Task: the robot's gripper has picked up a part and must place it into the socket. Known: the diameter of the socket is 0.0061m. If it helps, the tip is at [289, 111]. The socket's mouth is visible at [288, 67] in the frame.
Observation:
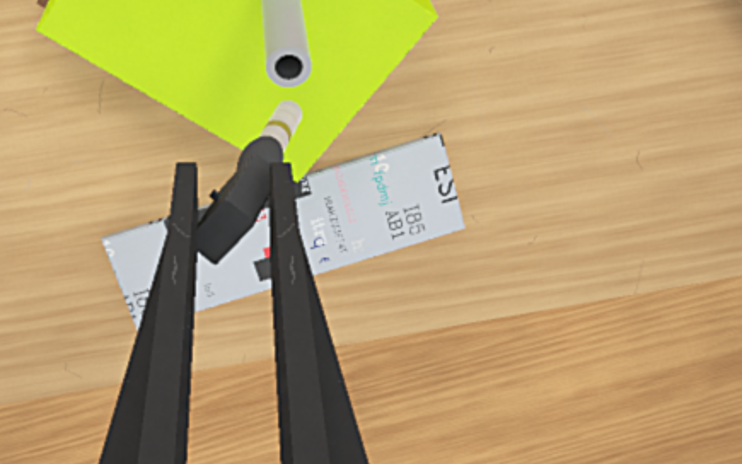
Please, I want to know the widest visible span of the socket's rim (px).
29
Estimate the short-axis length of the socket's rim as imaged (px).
25
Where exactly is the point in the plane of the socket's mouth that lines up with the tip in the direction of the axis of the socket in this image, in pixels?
[289, 108]
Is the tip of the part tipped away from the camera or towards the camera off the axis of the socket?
away
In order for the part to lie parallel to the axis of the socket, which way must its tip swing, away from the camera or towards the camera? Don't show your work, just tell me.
towards
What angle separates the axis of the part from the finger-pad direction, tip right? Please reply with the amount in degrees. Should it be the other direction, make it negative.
18.9
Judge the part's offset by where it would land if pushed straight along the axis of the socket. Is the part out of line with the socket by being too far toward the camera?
No
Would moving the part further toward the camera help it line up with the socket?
Yes
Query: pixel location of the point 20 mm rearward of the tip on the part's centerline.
[262, 159]
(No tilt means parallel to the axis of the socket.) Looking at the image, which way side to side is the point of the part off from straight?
Right
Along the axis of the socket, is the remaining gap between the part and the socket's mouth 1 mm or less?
yes
